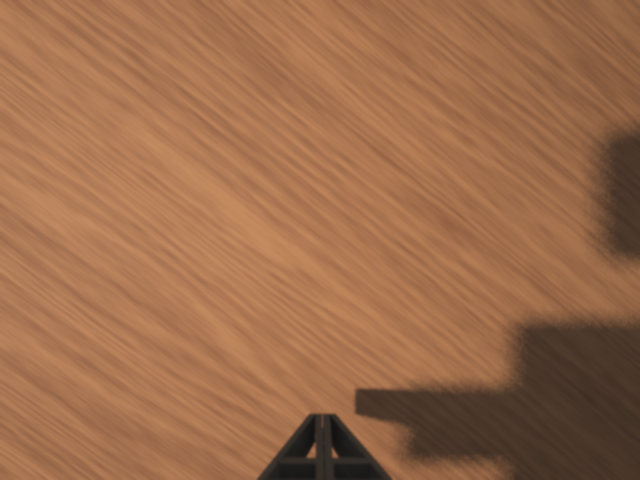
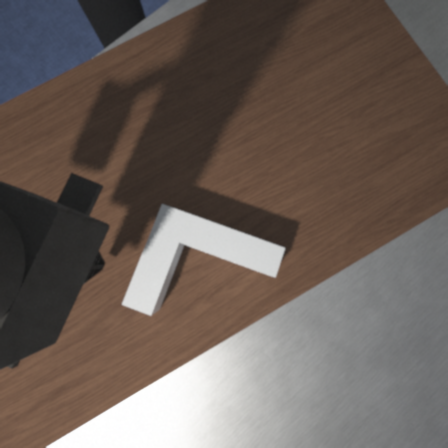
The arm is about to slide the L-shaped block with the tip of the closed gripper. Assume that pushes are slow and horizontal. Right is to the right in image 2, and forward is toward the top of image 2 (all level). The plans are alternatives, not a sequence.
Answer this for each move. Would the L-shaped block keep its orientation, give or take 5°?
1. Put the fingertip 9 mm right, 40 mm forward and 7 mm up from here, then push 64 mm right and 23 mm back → Yes.
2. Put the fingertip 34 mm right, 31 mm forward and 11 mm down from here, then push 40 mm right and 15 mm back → Yes.
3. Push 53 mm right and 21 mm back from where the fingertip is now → No.
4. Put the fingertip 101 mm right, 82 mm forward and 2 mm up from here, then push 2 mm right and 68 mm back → No.
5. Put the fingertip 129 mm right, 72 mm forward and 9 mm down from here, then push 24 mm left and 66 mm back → No.
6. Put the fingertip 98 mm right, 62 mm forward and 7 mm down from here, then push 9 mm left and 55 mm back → Yes.
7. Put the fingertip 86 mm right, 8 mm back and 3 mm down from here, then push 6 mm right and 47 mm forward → Yes.
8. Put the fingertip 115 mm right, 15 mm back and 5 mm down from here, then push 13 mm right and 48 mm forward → No.
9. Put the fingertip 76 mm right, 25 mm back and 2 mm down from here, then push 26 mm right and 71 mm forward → Yes.
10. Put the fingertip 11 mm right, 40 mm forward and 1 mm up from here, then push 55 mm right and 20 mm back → Yes.
